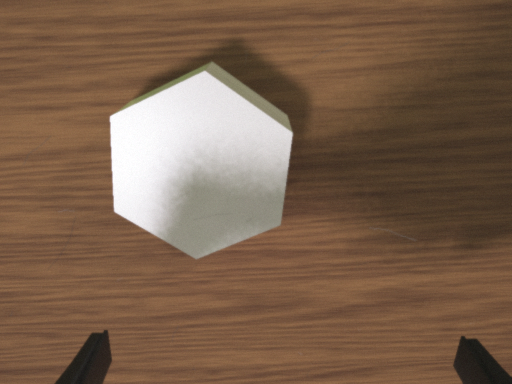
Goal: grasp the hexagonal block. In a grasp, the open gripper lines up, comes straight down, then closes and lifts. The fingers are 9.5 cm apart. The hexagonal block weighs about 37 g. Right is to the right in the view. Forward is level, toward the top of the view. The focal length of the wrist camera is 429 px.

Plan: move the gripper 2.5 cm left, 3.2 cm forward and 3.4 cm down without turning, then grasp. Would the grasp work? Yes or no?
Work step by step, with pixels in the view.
Open fingertips: (49, 187) and (349, 193)
Their height above the table: 0.6 cm
Way in: clear.
The fingers overlap it by 1.4 cm from their tips.
Width at the pads: 4.7 cm
Once gripped, the pads press on it head-on.
Weight: about 37 g
Center of mass: (204, 161), 1.2 cm horizontally from the middle of where it's gripped
The pads can hold that.
Answer: Yes
